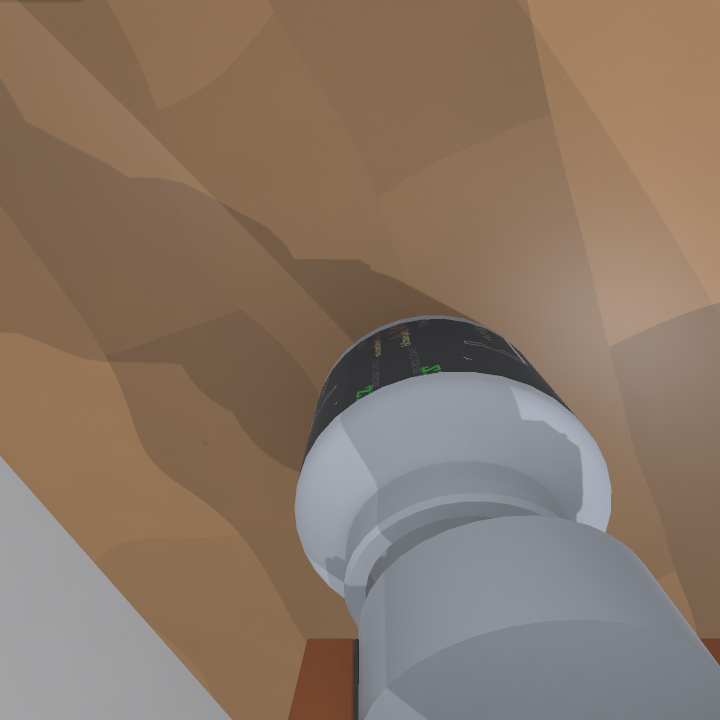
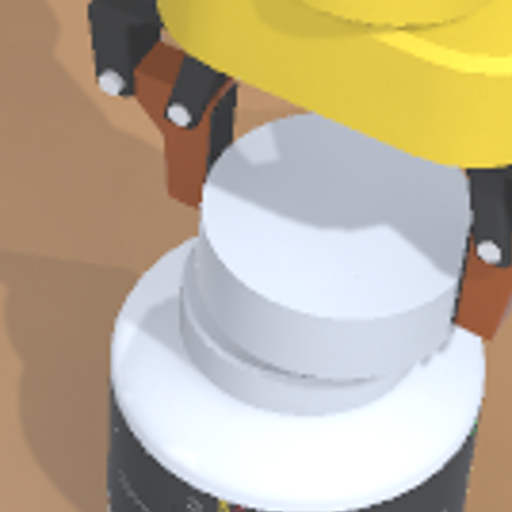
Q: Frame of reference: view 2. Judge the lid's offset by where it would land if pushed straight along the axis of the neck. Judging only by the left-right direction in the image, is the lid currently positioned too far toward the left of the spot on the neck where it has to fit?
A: No

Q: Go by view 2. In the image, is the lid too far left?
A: No

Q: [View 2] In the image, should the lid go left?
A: Yes

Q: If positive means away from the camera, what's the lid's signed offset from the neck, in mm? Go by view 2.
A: -2 mm

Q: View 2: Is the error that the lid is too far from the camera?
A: No

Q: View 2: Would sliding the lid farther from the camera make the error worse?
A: No
